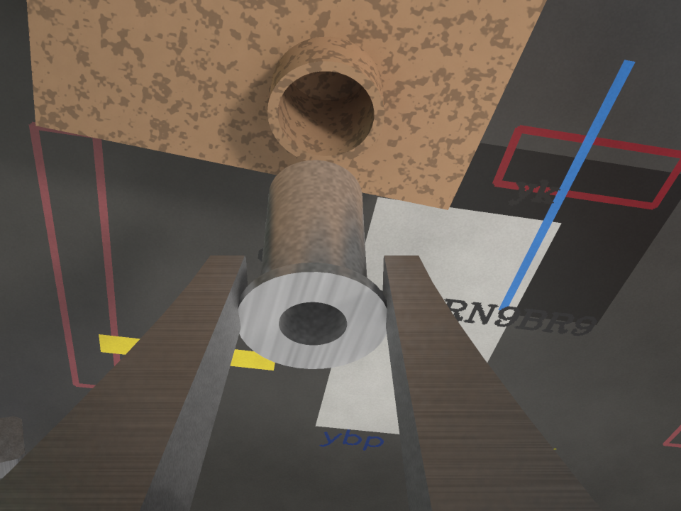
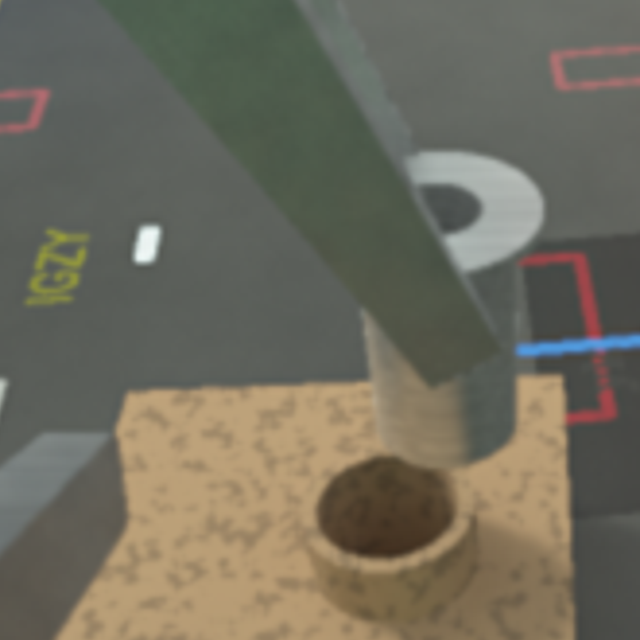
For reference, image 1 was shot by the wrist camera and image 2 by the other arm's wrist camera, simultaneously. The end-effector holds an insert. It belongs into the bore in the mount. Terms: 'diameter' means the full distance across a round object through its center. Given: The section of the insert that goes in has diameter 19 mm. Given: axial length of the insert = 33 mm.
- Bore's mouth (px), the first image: (326, 115)
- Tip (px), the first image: (315, 197)
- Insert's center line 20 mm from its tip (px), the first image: (314, 269)
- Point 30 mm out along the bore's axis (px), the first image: (323, 204)
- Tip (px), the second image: (447, 418)
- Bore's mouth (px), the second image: (387, 504)
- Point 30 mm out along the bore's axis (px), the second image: (360, 341)
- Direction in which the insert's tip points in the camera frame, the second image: [-0.01, 0.74, 0.68]
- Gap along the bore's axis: 16 mm
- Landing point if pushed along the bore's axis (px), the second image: (456, 500)
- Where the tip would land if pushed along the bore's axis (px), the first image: (317, 153)

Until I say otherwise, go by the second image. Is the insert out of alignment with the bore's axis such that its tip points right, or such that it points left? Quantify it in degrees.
2° left

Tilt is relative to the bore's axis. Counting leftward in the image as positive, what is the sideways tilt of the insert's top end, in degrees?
-2°

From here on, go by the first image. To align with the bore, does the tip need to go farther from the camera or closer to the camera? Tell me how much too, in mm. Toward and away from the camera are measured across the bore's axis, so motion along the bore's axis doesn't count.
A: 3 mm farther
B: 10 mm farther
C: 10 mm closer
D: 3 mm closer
C

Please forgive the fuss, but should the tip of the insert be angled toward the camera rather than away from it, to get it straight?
No

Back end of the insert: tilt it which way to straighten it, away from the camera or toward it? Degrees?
Toward the camera, 2°
